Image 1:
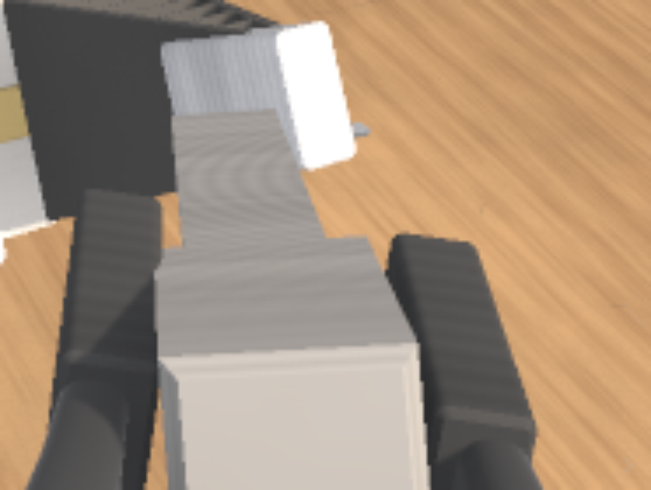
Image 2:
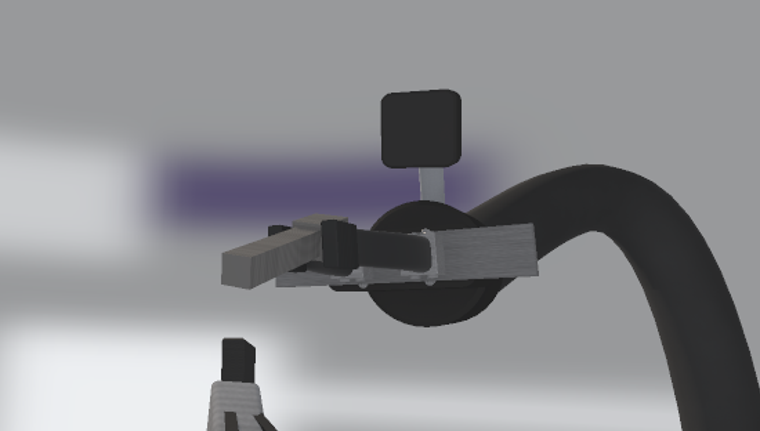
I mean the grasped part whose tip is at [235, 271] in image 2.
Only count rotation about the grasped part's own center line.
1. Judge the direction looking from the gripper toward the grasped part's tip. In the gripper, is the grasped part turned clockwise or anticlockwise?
anticlockwise
